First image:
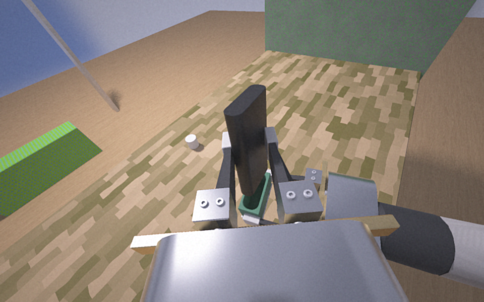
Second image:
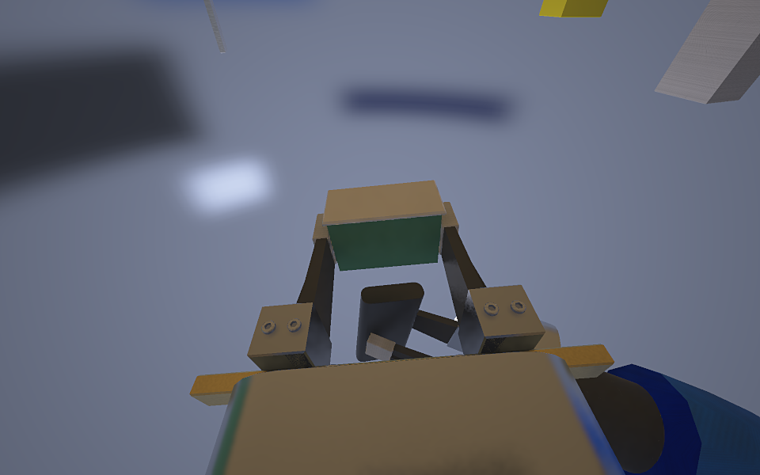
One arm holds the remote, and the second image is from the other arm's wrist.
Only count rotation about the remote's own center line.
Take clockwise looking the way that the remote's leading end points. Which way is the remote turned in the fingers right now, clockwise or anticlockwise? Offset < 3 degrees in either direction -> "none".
clockwise
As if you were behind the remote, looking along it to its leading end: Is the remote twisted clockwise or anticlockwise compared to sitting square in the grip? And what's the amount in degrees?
32 degrees clockwise
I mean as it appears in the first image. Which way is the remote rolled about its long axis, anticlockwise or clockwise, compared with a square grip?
clockwise
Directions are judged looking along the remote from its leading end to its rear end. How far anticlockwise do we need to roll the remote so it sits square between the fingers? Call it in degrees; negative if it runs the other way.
-32
